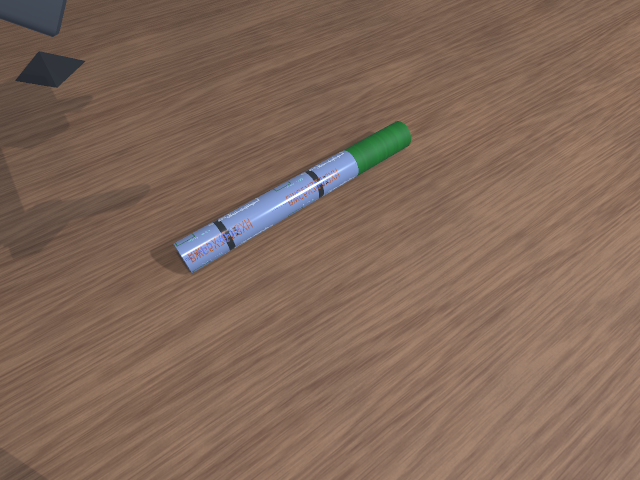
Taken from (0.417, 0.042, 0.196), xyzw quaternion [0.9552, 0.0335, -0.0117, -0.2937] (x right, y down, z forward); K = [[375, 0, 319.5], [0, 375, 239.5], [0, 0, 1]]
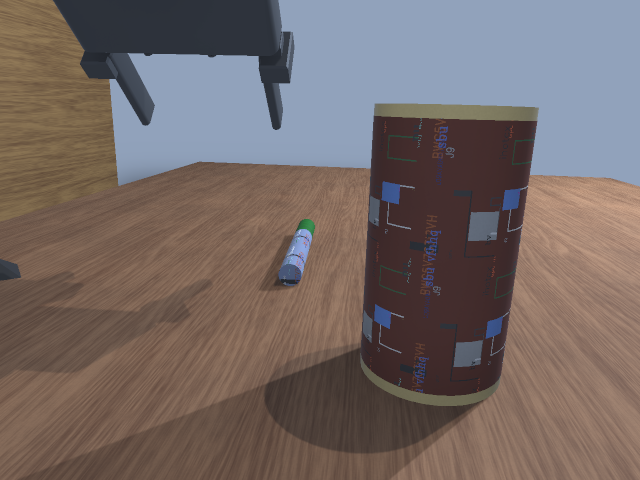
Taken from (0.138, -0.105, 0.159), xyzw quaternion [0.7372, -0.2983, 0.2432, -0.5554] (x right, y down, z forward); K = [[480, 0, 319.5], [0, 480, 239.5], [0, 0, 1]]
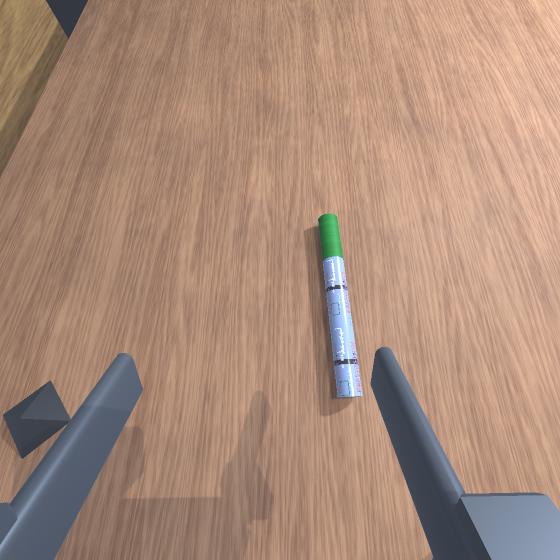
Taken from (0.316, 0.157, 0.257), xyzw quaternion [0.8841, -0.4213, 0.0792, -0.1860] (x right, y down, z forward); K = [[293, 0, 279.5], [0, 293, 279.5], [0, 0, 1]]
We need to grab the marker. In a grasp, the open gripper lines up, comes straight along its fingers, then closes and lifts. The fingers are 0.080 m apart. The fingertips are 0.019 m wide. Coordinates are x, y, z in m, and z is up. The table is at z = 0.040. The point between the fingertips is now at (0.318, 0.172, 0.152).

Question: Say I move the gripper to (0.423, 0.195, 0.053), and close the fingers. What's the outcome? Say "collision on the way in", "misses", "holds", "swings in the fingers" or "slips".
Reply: holds
